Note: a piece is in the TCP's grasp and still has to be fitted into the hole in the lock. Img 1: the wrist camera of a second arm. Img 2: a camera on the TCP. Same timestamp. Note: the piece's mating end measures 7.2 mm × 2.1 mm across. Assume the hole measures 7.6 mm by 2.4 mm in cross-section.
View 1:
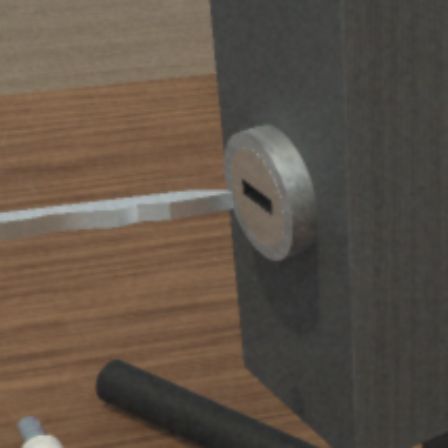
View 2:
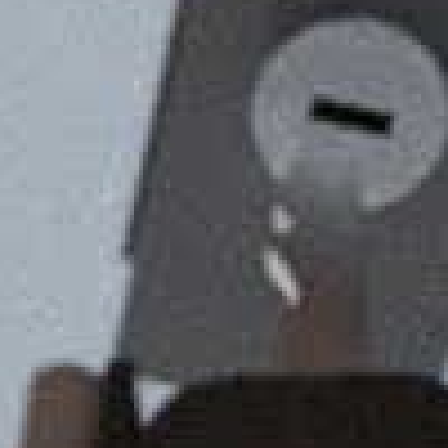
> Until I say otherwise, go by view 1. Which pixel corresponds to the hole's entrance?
(257, 197)

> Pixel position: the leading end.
(228, 199)

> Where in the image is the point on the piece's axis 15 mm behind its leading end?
(119, 212)

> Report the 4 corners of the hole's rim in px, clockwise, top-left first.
(242, 178), (272, 200), (273, 217), (243, 194)

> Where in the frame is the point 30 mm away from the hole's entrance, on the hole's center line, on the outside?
(41, 267)

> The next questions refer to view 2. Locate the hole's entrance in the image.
(351, 116)

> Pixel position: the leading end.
(315, 157)

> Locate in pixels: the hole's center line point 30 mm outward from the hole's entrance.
(387, 224)

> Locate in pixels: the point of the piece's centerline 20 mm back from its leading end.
(315, 280)

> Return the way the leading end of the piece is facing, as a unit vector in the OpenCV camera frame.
[0.00, -0.48, 0.88]

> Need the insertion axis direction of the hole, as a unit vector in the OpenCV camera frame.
[-0.05, -0.31, 0.95]

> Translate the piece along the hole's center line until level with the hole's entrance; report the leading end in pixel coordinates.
(312, 139)

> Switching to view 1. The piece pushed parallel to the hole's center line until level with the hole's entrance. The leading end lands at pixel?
(267, 186)

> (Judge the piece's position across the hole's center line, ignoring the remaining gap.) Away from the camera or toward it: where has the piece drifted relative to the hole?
Toward it

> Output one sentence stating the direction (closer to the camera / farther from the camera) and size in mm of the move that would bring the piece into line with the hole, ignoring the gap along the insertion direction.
Move it 3.9 mm farther from the camera.

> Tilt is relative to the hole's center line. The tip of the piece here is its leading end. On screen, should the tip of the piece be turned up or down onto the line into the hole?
up

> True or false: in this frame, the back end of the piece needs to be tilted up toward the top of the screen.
False

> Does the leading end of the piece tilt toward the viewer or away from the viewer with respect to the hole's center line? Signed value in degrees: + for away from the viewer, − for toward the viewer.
6

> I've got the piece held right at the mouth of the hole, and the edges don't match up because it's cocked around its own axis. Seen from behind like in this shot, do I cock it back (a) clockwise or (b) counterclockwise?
a

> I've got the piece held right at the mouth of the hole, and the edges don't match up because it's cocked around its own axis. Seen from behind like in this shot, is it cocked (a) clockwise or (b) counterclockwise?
b
